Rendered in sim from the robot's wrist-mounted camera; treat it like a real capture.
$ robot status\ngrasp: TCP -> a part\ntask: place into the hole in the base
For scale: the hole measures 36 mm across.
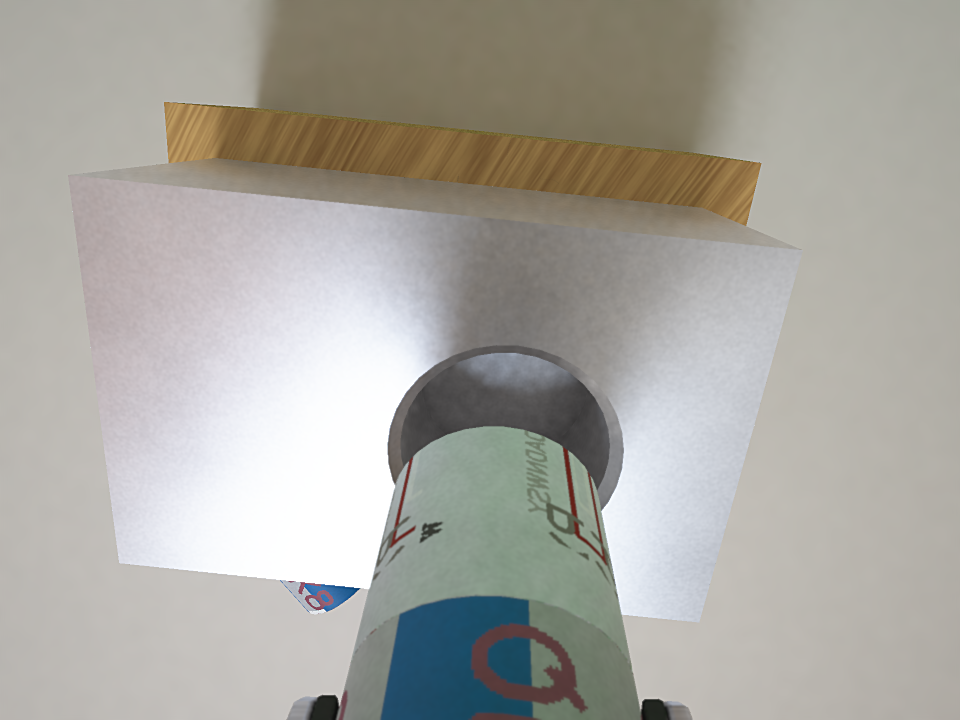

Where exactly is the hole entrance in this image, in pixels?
[504, 456]

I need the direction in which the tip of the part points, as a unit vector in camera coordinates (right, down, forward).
[0.04, -0.47, 0.88]

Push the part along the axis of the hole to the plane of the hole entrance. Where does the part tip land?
[495, 482]

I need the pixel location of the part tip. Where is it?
[494, 511]

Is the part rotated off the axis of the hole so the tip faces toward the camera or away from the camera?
Toward

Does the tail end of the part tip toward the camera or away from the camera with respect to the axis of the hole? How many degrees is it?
7 degrees away

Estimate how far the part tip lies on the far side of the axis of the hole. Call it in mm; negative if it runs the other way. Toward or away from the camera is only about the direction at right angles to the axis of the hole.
5

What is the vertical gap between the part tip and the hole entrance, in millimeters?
8

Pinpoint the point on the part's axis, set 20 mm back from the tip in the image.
[492, 615]

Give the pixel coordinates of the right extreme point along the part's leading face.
[598, 513]

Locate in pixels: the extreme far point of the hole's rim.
[503, 545]
